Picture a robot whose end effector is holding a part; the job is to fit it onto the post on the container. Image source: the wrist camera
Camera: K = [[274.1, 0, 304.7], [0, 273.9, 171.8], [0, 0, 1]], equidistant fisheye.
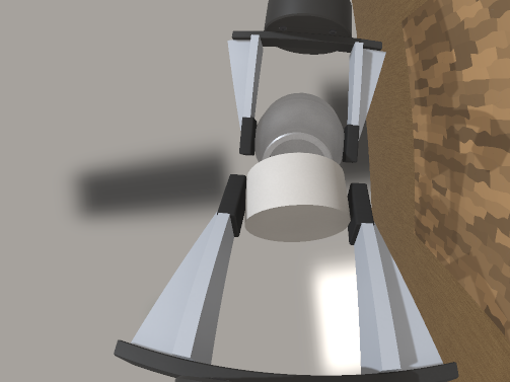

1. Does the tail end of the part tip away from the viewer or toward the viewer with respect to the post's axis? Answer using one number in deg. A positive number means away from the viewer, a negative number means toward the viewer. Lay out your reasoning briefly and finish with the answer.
Leading end at (295, 180)
20 mm back along its center line: (297, 219)
If it were straight, that would be at (293, 201)
The difference has a component of 21.6 px away from the viewer
At about 1.94 px/mm, that's 21.6 / 1.94 = 11.1 mm
Its tail end leans asin(11.1 / 20) = 34° that way, so its leading end points toward the viewer
Answer: 34

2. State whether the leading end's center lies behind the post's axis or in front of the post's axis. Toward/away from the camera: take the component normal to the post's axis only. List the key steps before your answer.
Leading end at (295, 180), post at (297, 167)
Gap along the axis ≈ 24.4 mm
Pushed straight on, it lands at (297, 161)
Its miss has a component of 5.5 px toward the viewer
Scale that way ≈ 1.63 px/mm
Offset = 5.5 / 1.63 = 3.4 mm
Answer: in front
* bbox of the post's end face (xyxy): [263, 134, 331, 197]
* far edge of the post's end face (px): (294, 197)
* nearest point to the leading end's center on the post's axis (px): (295, 186)
